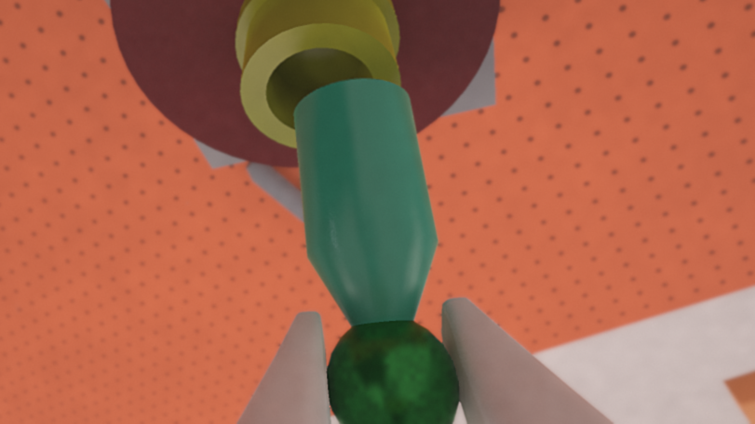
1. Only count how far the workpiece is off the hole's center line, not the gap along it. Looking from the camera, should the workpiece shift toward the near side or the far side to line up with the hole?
Far side
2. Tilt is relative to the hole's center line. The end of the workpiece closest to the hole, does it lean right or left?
It leans left.
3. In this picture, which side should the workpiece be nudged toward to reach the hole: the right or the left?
It should be nudged toward the left.
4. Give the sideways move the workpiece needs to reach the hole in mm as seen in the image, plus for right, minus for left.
-4.9 mm
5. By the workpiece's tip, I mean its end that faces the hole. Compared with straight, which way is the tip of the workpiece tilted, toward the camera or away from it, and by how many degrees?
Toward the camera, 20.9°
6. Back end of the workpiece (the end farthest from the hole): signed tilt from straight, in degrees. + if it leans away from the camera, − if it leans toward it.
20.9°
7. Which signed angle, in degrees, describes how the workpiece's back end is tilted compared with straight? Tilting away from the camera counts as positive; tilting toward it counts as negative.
+20.9°
